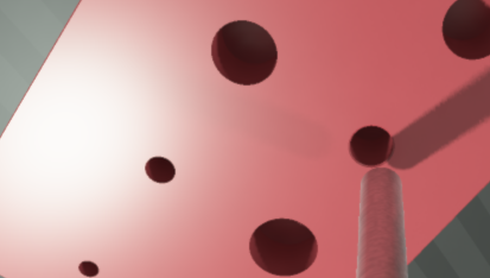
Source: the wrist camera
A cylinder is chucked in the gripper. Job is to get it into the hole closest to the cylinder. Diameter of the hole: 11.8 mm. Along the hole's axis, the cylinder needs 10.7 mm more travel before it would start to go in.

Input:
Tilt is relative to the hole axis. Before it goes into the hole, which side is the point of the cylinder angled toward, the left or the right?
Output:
It's angled toward the right.
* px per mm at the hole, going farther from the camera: 3.4

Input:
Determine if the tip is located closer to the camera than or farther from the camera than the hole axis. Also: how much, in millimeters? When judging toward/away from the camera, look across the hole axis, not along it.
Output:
farther, 6 mm
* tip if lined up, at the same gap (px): [372, 163]
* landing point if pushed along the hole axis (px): [379, 167]
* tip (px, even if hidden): [381, 184]
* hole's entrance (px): [371, 146]
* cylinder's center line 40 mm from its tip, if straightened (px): [389, 271]
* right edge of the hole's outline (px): [393, 144]
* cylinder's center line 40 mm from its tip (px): [382, 272]

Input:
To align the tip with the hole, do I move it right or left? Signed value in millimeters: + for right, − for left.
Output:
-2

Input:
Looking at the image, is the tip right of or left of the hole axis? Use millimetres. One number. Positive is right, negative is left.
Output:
2
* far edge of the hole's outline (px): [373, 166]
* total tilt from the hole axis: 2°
